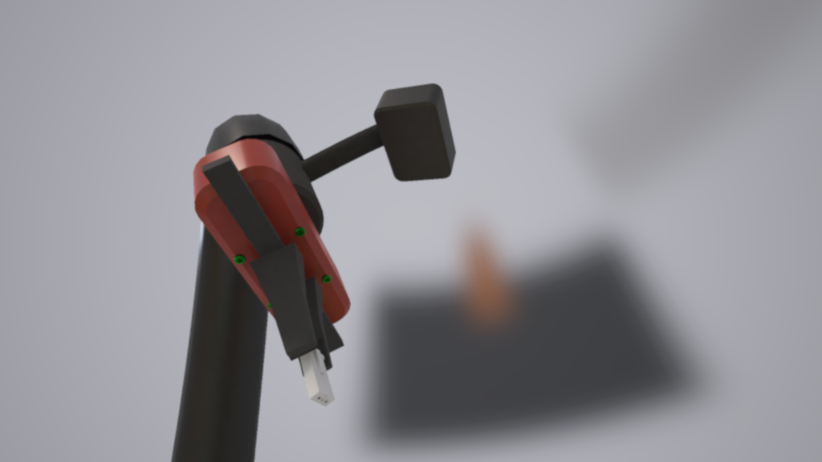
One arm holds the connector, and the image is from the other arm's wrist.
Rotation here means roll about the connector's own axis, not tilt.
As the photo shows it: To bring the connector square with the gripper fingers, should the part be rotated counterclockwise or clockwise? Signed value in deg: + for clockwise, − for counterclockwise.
18
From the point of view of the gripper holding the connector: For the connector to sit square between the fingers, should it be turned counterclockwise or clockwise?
Counterclockwise
